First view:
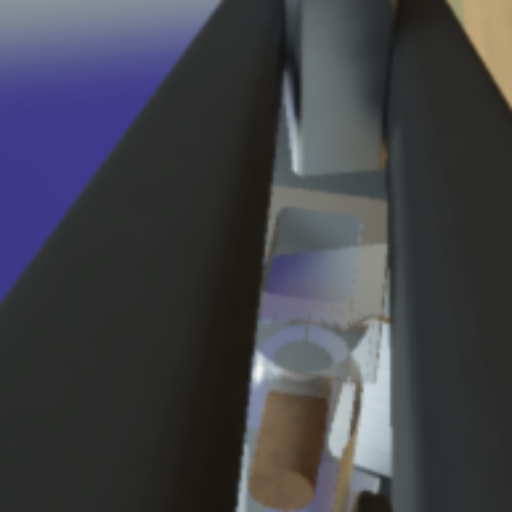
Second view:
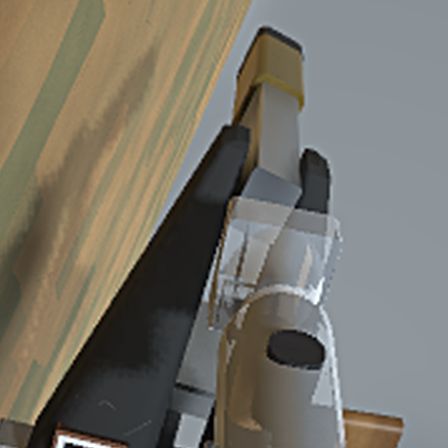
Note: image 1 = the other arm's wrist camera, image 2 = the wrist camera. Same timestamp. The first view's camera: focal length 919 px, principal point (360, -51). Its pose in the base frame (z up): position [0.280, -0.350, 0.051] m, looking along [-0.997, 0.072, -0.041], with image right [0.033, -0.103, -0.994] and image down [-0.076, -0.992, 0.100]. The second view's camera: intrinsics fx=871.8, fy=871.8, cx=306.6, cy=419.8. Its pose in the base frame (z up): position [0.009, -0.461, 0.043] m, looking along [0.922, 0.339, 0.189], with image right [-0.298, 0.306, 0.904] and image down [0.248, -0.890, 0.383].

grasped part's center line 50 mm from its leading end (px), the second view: (278, 443)
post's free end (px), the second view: (264, 207)
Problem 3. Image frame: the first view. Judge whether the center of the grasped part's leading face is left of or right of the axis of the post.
left
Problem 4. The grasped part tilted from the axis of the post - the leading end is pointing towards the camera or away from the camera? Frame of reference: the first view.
away
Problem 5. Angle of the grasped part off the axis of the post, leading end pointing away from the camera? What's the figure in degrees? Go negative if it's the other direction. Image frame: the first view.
3
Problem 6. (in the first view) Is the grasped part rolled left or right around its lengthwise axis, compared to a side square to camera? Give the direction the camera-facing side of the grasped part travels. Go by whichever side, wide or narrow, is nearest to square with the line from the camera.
left
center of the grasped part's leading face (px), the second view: (271, 261)
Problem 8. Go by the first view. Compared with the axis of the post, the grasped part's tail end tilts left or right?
left
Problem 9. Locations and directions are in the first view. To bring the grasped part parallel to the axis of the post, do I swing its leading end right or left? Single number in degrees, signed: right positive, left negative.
-3
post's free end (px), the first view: (333, 130)
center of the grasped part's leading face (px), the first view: (313, 252)
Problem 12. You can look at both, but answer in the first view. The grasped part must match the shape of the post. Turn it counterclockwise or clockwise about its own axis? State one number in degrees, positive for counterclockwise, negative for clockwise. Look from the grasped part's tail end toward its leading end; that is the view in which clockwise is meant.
-14
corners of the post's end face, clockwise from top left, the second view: (256, 165), (303, 189), (271, 246), (225, 224)
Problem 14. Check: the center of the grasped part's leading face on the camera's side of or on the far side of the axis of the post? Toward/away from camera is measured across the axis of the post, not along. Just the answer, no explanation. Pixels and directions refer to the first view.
camera's side
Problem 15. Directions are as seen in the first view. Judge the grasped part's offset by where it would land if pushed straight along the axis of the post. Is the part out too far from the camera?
No
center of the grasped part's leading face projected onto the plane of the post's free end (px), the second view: (272, 214)
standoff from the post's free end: 21.0 mm
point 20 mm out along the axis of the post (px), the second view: (262, 251)
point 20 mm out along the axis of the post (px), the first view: (329, 242)
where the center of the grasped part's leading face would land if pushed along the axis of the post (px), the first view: (316, 135)
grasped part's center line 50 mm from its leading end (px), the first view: (293, 478)
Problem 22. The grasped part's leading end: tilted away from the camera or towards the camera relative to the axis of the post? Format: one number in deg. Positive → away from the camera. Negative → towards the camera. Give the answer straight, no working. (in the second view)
-4
